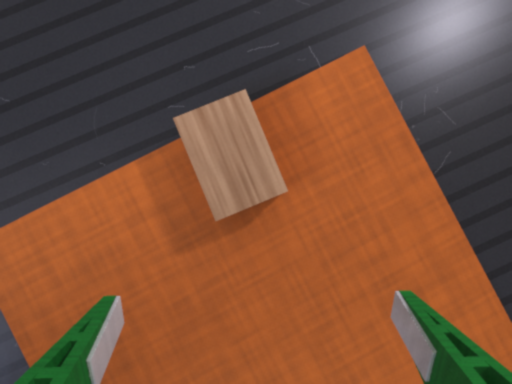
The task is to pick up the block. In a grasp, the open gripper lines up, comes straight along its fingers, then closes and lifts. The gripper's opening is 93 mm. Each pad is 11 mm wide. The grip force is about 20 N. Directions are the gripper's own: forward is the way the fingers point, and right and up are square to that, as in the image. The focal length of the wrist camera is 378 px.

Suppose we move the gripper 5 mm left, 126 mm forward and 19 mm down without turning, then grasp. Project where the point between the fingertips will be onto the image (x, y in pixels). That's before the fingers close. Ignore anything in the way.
(241, 204)

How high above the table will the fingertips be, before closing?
10 mm

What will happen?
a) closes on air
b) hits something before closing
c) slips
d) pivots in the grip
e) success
c
